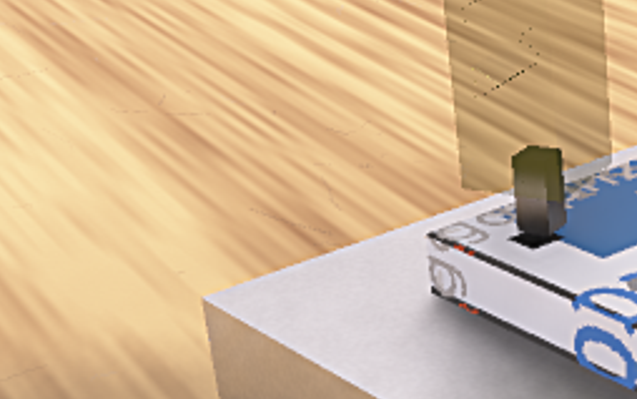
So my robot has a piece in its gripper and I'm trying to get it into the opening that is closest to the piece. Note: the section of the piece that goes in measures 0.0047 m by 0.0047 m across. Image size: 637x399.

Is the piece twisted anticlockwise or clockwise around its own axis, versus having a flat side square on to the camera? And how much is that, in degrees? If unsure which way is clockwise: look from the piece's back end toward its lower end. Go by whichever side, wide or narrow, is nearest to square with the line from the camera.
Can't tell exactly from this view: probably between 43° clockwise and 11° clockwise. A closer look or another angle would help.
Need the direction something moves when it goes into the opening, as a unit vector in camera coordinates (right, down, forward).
[0.04, 0.89, 0.46]
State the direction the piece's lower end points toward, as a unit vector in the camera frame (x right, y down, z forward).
[0.04, 0.89, 0.46]
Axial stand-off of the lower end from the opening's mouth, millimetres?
0 mm
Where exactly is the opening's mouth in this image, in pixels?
[536, 238]
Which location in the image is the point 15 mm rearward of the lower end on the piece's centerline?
[533, 115]
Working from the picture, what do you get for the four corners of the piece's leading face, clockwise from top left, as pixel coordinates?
[517, 232], [535, 219], [567, 223], [549, 237]
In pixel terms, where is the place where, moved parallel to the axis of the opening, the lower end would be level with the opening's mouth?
[542, 229]
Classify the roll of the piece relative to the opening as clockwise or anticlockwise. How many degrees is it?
Hard to tell from this view: somewhere between 5° clockwise and 28° anticlockwise. I'd look again from closer, or from another side.
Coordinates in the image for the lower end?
[542, 227]
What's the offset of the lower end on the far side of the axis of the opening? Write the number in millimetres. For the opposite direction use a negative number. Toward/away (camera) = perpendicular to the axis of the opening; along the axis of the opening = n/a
+3
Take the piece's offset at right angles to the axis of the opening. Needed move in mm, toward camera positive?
3 mm
